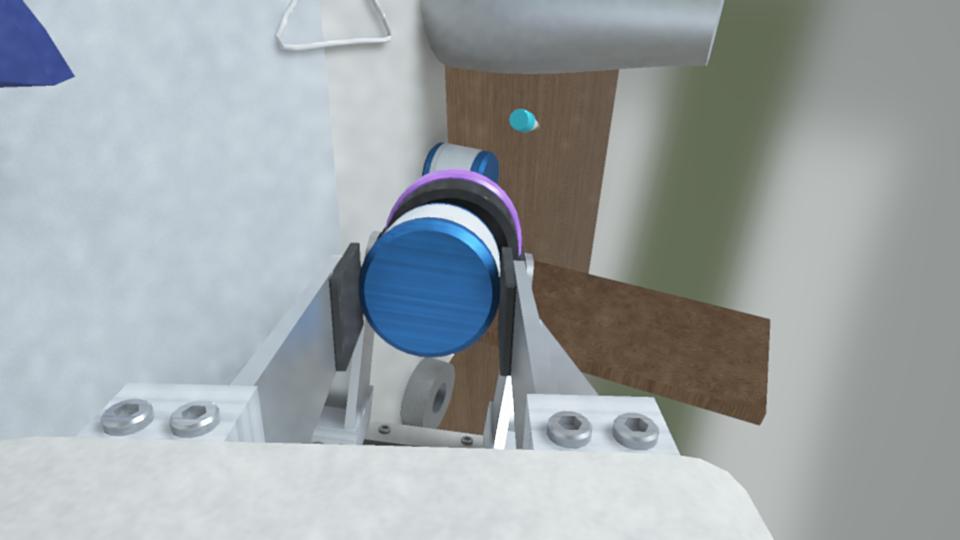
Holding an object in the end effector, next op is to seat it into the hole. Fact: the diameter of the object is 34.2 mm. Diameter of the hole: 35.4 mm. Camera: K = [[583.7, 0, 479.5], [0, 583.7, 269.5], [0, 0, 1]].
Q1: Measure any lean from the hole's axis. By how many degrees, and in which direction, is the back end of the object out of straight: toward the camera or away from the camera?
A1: 5°, toward the camera

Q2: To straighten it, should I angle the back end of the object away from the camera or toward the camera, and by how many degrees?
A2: Away from the camera, 5 degrees

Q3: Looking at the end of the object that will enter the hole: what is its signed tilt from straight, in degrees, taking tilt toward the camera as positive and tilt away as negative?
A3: -5°

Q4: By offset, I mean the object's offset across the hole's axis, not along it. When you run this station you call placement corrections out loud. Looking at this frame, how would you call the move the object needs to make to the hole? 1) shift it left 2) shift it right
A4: 2

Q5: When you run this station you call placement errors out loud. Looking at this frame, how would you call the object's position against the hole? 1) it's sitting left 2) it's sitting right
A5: 1

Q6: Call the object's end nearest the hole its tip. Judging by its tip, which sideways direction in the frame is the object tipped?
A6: Right

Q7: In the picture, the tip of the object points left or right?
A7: right
